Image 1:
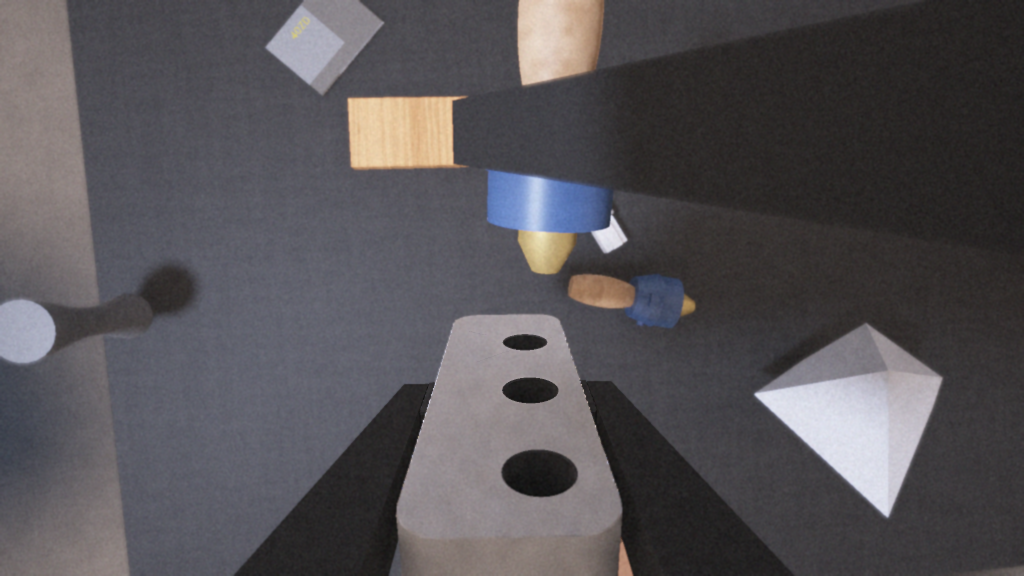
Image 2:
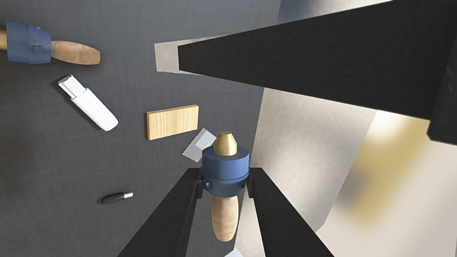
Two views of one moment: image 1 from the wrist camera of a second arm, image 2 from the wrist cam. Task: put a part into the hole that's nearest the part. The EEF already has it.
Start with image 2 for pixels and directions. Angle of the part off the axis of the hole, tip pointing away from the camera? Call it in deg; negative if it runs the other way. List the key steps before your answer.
Tip at (225, 132)
50 mm back along its center line: (224, 217)
If it were straight, that would be at (225, 214)
The difference has a component of 3.7 px toward the camera
At about 1.2 px/mm, that's 3.7 / 1.2 = 3.1 mm
Its rear end leans asin(3.1 / 50) = 4° that way, so its tip points away from the camera
Final answer: 4
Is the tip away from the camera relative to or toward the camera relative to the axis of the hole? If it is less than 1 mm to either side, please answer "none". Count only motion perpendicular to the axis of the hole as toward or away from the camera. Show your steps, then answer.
Image 2: tip at (225, 132), hole at (225, 74)
Image 1: tip at (545, 270), hole at (530, 389)
Let g be the gap along the axis, d the offset away from image 2's camera, and s the offset to the right in image 2
s ≈ 0.1 mm
In image 2 it looks 29.2 mm out along the axis: 1.0 g - 0.06 d = 29.2
In image 1 it looks 3.1 mm across the axis (right is positive): -0.7 d - 0.71 s = 3.1
Solving: g = 28.9 mm, d = -4.5 mm
Final answer: Toward
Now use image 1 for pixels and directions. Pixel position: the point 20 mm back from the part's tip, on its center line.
(551, 171)
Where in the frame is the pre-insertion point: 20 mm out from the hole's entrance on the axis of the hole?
(530, 306)
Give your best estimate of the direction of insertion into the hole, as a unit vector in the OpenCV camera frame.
[0.01, 0.97, 0.26]
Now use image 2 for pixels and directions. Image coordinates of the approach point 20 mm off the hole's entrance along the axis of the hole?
(225, 113)
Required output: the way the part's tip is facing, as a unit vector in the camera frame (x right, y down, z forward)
[0.01, -0.97, -0.24]
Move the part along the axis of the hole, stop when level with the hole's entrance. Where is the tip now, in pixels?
(225, 75)
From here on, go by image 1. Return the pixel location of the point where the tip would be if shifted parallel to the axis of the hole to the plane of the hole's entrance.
(544, 396)
